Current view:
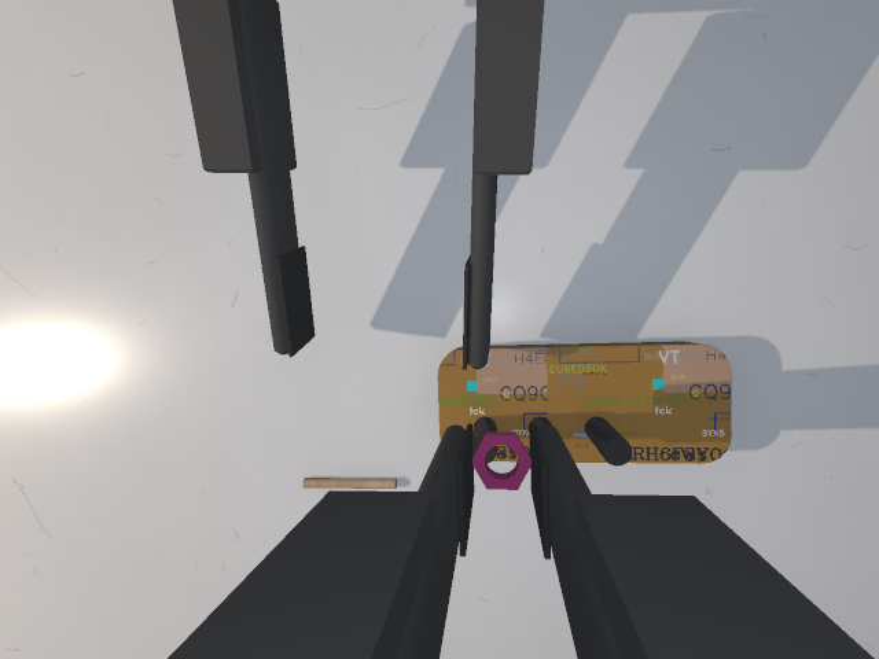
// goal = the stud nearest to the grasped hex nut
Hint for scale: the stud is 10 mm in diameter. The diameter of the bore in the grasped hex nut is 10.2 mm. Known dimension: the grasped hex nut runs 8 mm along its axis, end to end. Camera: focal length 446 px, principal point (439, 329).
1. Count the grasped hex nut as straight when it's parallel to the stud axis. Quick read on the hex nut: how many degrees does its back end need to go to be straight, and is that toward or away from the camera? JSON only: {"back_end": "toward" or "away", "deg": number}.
{"back_end": "away", "deg": 8}
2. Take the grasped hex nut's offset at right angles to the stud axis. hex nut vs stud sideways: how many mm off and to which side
6.2 mm, right
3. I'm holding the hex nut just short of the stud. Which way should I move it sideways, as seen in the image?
Left.
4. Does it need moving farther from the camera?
Yes.
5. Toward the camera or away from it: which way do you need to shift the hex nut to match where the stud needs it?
Away
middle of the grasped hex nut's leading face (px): (501, 456)
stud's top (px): (482, 451)
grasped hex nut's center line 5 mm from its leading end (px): (501, 460)
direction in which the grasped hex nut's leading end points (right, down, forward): [0.13, 0.09, 0.99]
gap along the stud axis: 13.0 mm
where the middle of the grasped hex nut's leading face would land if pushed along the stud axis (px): (501, 444)
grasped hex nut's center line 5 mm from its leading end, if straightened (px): (501, 462)
